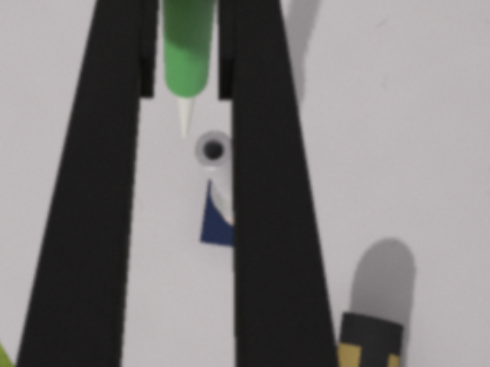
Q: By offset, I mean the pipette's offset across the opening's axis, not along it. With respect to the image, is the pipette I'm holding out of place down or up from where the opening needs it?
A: down

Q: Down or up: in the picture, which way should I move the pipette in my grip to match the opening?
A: up

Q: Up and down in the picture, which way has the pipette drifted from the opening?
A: Down

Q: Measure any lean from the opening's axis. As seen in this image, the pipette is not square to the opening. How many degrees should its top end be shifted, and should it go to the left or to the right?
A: 10 degrees, to the left

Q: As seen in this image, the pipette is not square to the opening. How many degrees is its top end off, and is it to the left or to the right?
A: 10 degrees, to the right

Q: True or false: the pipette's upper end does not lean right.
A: false

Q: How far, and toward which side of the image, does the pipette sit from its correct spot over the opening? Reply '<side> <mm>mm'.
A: left 3.9mm

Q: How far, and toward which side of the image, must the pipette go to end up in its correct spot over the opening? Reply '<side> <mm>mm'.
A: right 3.9mm
